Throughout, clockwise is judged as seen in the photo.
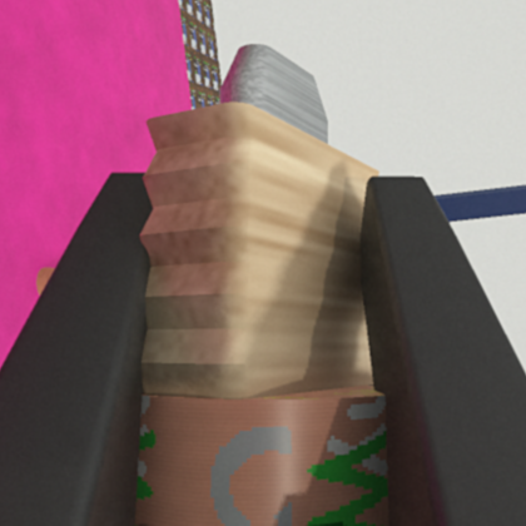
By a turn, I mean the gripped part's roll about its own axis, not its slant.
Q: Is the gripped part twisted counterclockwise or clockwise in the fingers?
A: Counterclockwise
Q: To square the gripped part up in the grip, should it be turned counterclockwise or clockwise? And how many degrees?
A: Clockwise, 32 degrees
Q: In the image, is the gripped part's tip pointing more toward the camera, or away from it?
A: Away
